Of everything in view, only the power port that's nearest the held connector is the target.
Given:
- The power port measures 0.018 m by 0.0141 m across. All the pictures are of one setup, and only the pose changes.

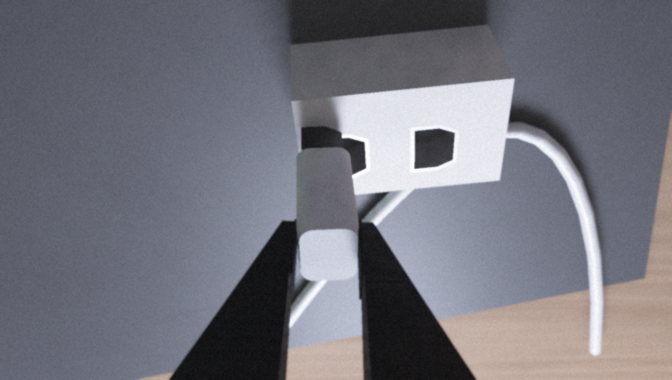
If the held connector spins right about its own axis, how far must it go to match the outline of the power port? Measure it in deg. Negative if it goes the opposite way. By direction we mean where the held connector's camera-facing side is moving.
-4.6
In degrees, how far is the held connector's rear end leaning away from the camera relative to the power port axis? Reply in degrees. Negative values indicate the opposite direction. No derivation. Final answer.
-4.7
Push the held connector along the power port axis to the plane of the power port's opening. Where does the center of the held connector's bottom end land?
x=321, y=145
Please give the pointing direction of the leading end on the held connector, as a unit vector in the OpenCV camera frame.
[-0.05, -0.63, 0.78]

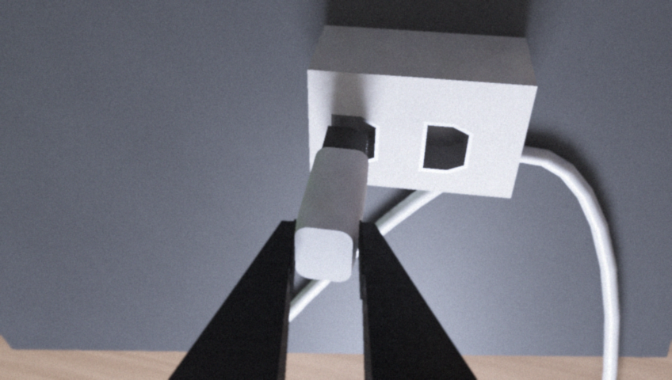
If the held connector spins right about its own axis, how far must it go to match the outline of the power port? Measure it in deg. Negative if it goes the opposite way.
-1.0
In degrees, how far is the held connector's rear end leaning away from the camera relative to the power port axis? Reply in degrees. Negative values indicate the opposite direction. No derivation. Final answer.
0.0
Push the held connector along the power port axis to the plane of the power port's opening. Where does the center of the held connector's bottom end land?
x=348, y=142
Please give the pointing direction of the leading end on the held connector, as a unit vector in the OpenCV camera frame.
[0.14, -0.62, 0.77]

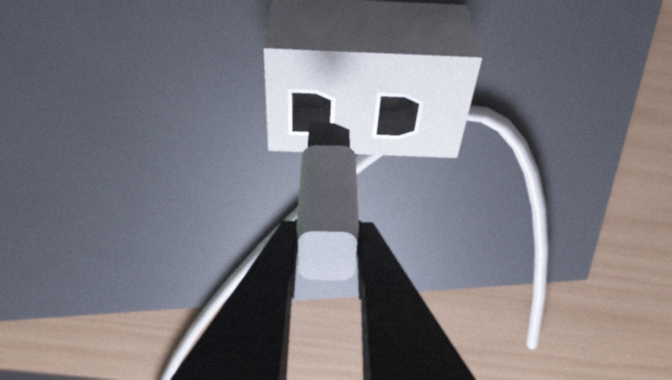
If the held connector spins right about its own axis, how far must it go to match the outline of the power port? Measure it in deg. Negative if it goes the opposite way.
1.3
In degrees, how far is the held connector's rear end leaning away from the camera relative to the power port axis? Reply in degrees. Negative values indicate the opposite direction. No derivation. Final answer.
-4.1
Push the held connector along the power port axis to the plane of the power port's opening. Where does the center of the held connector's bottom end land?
x=329, y=114
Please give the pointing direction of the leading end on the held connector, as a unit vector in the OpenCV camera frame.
[0.00, -0.66, 0.75]

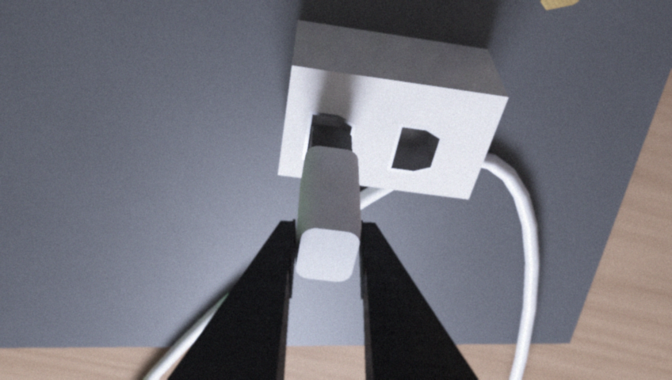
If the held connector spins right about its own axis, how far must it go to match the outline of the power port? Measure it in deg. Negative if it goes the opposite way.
0.0
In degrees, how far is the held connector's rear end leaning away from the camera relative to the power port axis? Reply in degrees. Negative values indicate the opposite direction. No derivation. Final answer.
0.0
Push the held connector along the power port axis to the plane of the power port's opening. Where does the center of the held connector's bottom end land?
x=329, y=138
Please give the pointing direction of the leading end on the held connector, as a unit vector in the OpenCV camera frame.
[0.00, -0.63, 0.78]

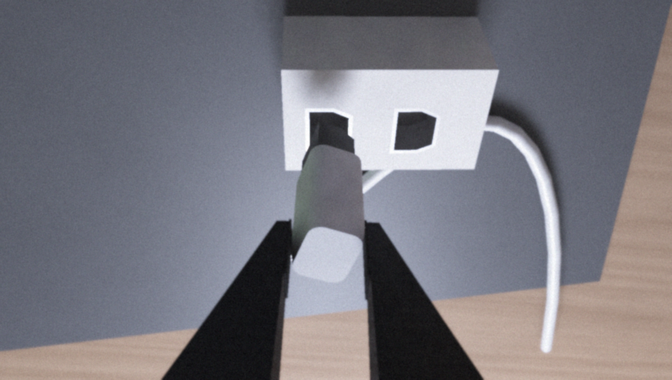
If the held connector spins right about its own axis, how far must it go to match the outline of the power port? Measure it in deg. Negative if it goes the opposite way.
-19.5
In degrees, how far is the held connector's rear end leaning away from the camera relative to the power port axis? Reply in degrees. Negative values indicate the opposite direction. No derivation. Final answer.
-5.6
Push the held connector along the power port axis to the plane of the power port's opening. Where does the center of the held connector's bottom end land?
x=328, y=126
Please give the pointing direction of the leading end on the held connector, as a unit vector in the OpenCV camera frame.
[0.00, -0.63, 0.78]

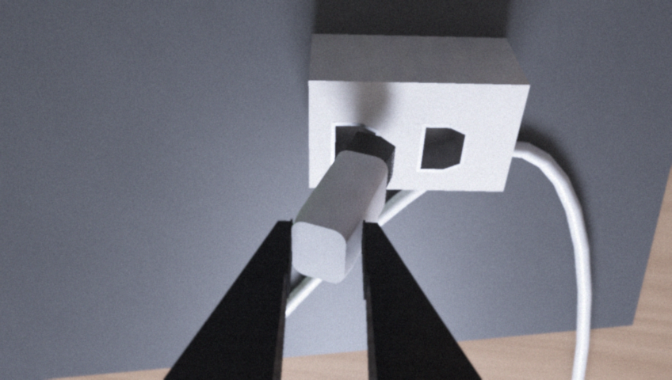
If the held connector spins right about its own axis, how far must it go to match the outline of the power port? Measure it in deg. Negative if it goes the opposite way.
0.0
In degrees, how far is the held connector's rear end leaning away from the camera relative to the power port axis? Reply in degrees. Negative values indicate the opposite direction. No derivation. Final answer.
-4.7
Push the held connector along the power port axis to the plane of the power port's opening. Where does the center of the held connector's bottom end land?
x=374, y=144
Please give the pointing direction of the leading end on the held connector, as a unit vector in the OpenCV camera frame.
[0.35, -0.55, 0.76]

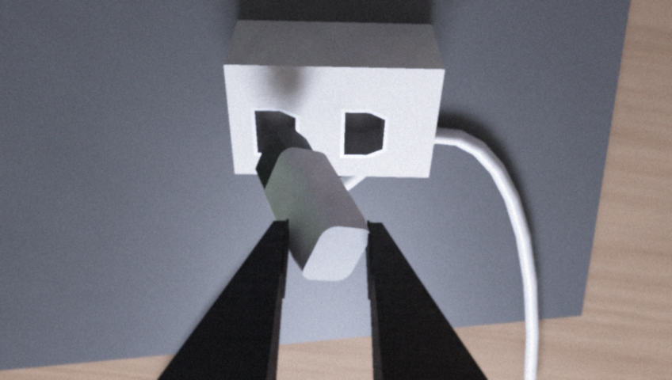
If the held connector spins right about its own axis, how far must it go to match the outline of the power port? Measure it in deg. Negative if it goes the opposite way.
-23.6
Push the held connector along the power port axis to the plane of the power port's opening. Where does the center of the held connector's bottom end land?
x=284, y=132
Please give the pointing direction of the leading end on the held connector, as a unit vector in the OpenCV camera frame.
[-0.35, -0.60, 0.72]
